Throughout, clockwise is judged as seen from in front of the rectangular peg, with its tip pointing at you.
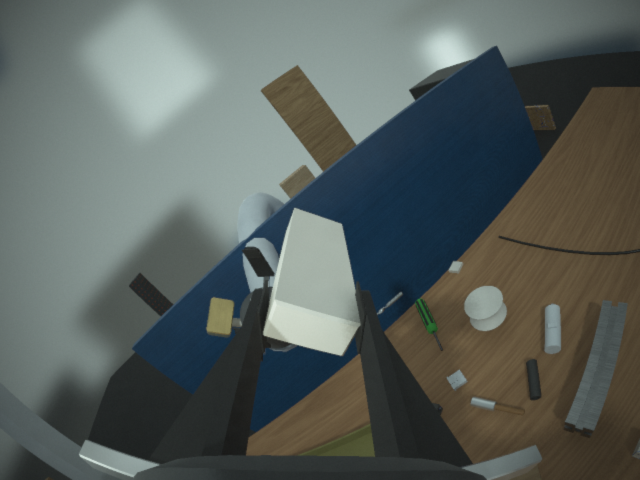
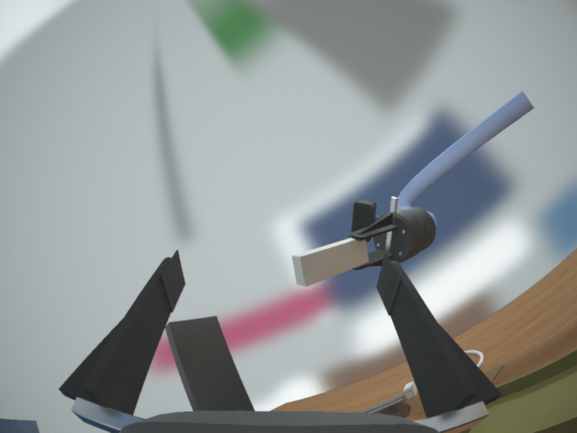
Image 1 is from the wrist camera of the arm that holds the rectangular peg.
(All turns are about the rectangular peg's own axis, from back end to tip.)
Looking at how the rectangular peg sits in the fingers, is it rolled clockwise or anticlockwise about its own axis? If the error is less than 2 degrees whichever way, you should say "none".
Anticlockwise

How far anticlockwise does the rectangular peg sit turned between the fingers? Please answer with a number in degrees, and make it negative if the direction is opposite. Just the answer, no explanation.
+19
